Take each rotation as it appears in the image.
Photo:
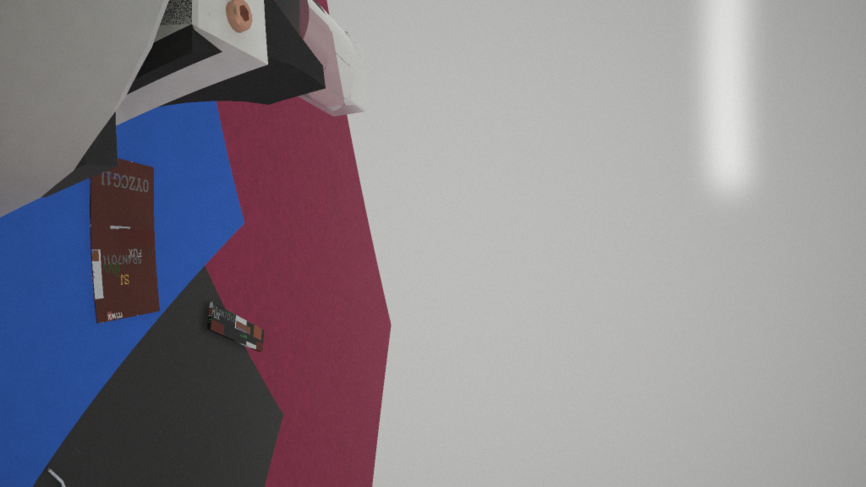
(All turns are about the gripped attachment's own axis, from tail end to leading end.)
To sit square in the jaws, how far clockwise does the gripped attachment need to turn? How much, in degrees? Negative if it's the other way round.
-4.5
